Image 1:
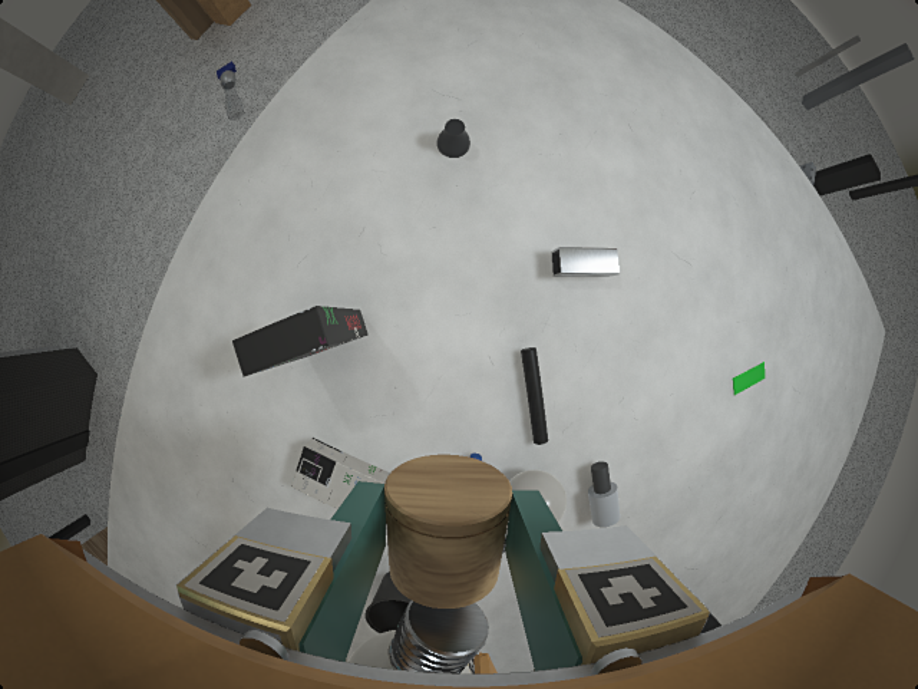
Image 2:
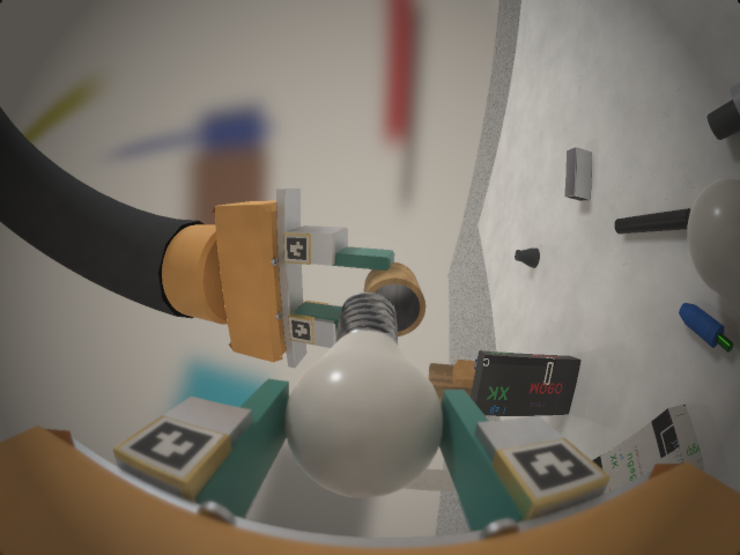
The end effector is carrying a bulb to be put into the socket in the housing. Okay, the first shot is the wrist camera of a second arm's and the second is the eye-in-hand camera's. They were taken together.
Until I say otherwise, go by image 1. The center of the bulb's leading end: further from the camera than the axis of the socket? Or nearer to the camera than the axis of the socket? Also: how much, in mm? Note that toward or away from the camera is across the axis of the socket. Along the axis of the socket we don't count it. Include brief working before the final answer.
Image 1: leading end at (448, 619), socket at (444, 567)
Image 2: leading end at (368, 313), socket at (393, 308)
Let g be the gap along the axis, d the offset away from image 1's camera, and s the offset to the right in image 1
s ≈ 2.2 mm
In image 1 it looks 16.4 mm out along the axis: 0.68 g - 0.73 d + 0.01 s = 16.4
In image 2 it looks -12.1 mm across the axis (right is positive): 0.99 d + 0.16 s = -12.1
Solving: g = 10.6 mm, d = -12.6 mm
So: 12.6 mm nearer

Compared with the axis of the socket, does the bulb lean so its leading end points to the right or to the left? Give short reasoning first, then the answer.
Leading end at (448, 619)
30 mm back along its center line: (423, 660)
If it were straight, that would be at (445, 663)
The difference has a component of 21.6 px to the left
At about 2.95 px/mm, that's 21.6 / 2.95 = 7.3 mm
Its back end leans asin(7.3 / 30) = 14° that way, so its leading end points to the right
So: right

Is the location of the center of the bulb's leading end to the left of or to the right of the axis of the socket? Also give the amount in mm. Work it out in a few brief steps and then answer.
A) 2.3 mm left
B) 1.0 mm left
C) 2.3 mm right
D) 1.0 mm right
Leading end at (448, 619), socket at (444, 567)
Gap along the axis ≈ 10.5 mm
Pushed straight in, it lands at (450, 599)
Its miss has a component of 8.0 px to the right
Scale that way ≈ 3.54 px/mm
Offset = 8.0 / 3.54 = 2.3 mm
So: C

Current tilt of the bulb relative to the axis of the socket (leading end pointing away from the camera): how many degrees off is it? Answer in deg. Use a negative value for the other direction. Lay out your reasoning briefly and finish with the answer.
Leading end at (448, 619)
30 mm back along its center line: (423, 660)
If it were straight, that would be at (445, 663)
The difference has a component of 0.5 px further from the camera
At about 2.28 px/mm, that's 0.5 / 2.28 = 0.2 mm
Its back end leans asin(0.2 / 30) = 0° that way
So: 0
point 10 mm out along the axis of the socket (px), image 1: (443, 587)
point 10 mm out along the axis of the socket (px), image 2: (395, 317)
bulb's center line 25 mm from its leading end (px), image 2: (366, 352)
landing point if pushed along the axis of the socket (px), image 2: (368, 304)

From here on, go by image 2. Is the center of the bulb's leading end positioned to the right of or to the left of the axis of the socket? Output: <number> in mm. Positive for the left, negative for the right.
12.5

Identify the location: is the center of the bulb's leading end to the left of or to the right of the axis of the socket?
left

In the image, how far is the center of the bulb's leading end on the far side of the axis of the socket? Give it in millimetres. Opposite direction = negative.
-3.0

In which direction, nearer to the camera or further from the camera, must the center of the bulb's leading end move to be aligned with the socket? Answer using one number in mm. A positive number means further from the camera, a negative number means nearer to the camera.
3.0
